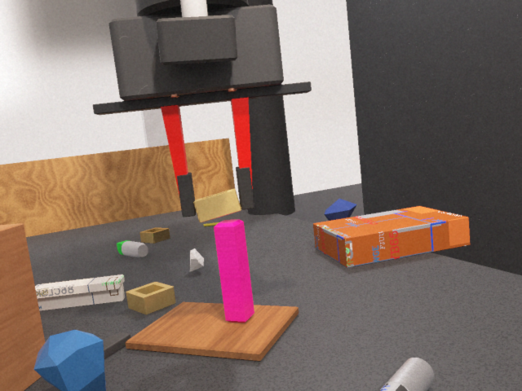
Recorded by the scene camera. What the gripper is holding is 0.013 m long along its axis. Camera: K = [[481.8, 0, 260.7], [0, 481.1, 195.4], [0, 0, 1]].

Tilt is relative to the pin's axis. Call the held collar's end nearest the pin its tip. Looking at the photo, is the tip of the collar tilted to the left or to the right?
To the right.
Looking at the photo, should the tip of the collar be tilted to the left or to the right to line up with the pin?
To the left.
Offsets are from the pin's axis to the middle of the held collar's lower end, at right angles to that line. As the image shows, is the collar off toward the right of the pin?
No
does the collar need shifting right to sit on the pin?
yes
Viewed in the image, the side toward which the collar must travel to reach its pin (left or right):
Right
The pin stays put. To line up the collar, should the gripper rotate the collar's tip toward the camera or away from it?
Rotate the tip 4° away from the camera.
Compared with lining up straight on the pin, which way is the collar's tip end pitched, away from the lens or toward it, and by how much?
Toward the lens, 4°
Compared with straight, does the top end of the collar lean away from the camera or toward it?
away
